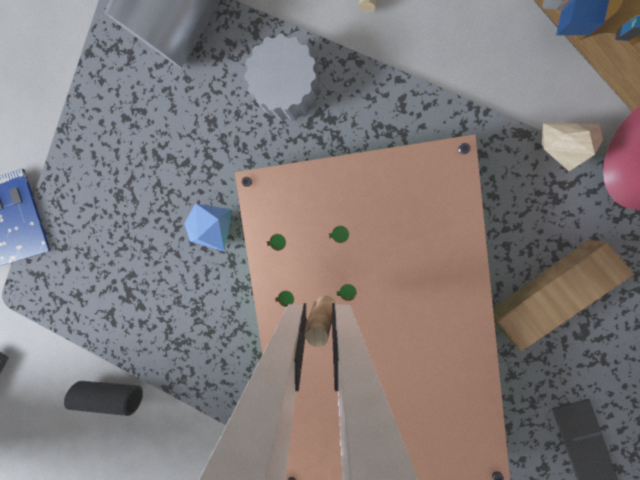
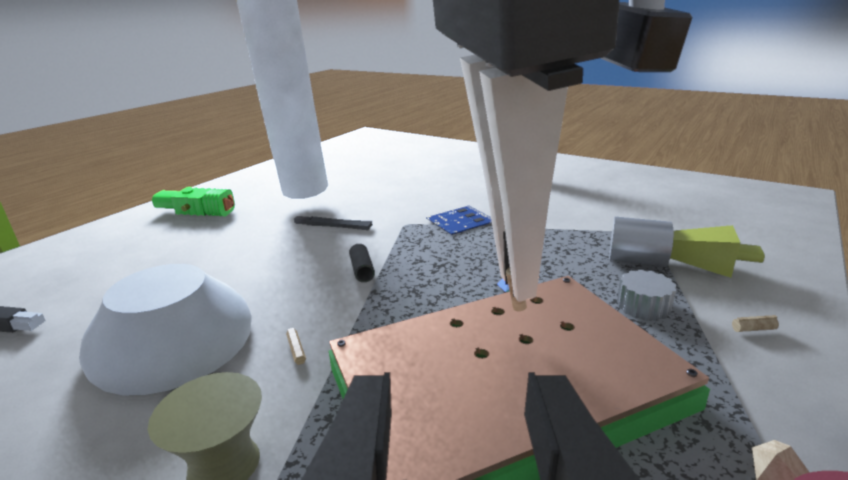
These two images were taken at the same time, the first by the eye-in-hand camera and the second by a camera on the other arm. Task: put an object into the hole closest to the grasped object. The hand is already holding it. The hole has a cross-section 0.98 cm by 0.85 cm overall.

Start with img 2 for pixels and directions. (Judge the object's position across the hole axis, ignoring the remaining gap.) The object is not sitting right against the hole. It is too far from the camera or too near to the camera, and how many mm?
Too far from the camera, by 7.3 mm.

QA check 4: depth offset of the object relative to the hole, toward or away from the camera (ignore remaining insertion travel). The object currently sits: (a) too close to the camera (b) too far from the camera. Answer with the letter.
b

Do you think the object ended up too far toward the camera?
No

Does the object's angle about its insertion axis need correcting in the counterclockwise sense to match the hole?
Yes.

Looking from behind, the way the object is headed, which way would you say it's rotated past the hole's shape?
Clockwise.

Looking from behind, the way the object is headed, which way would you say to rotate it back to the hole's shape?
Counterclockwise.

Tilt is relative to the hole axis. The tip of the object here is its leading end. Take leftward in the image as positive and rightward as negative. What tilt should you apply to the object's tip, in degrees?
10°

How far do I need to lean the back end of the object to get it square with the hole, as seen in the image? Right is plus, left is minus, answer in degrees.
10°

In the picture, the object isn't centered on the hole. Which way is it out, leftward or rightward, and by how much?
Leftward, 4.4 mm
